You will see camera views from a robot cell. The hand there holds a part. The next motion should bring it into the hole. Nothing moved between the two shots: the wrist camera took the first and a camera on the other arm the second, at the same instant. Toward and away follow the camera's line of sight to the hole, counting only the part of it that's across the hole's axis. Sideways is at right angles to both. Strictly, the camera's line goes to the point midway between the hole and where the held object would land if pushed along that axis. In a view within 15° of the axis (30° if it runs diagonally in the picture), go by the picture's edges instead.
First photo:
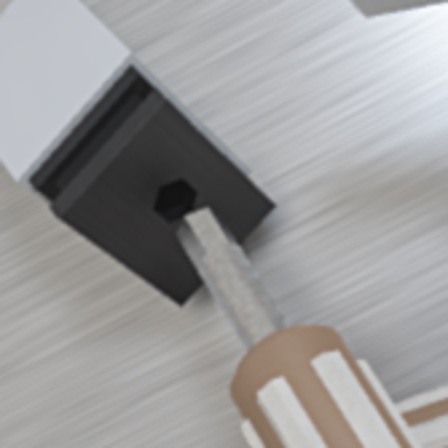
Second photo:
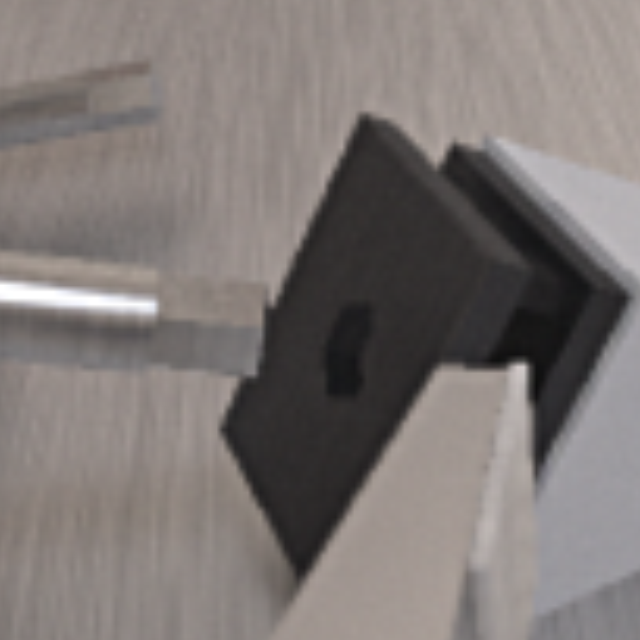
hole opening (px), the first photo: (175, 201)
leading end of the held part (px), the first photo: (197, 223)
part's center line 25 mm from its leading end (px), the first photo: (256, 319)
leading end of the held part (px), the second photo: (259, 330)
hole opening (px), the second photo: (349, 350)
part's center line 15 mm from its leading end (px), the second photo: (92, 314)
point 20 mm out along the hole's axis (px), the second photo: (152, 306)
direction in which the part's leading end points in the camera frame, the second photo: [0.88, 0.11, 0.45]
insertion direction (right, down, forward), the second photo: [0.72, 0.24, 0.65]
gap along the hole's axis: 9.5 mm
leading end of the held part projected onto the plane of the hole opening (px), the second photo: (350, 350)
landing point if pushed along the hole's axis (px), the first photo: (175, 200)

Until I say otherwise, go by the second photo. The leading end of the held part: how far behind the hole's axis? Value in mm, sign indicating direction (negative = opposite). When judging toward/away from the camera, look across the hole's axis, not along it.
-0.2

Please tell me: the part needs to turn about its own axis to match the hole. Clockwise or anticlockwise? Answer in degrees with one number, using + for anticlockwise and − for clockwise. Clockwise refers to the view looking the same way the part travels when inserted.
-1

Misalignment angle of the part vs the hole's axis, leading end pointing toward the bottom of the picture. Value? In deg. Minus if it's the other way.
-7

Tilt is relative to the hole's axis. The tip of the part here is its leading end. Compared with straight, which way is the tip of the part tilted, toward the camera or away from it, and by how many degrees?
Toward the camera, 15°

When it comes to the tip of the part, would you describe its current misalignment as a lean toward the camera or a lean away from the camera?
Toward
